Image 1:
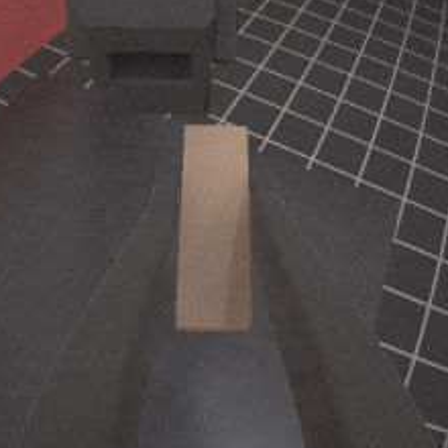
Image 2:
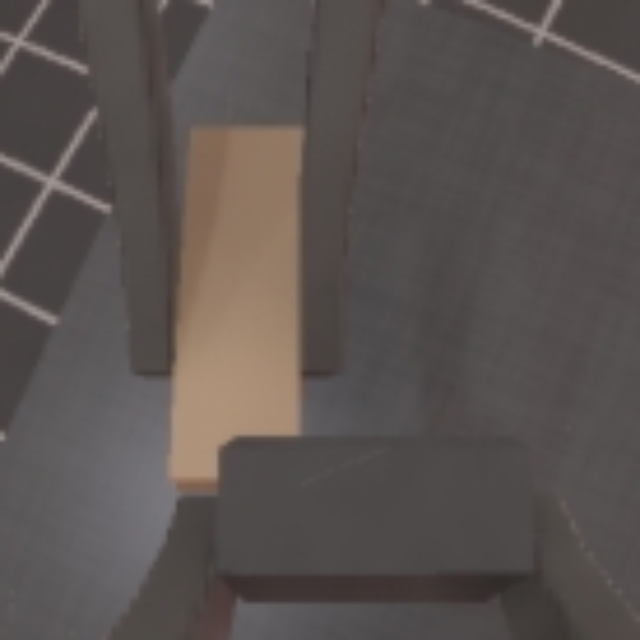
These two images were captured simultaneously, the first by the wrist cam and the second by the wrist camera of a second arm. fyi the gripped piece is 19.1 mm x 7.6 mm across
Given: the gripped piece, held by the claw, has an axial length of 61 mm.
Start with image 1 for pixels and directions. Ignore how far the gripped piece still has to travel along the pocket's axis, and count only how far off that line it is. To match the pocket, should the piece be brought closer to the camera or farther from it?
Closer
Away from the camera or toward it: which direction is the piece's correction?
Toward the camera.
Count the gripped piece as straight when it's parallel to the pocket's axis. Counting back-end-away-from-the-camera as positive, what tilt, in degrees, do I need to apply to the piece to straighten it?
-3 degrees
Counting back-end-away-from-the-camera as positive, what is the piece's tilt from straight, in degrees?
3 degrees
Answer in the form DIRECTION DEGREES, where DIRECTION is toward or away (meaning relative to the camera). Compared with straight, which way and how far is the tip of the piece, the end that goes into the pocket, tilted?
toward 3
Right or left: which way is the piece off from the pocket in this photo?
It's off to the right.
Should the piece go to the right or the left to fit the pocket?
It should go to the left.
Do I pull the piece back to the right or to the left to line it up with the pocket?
left
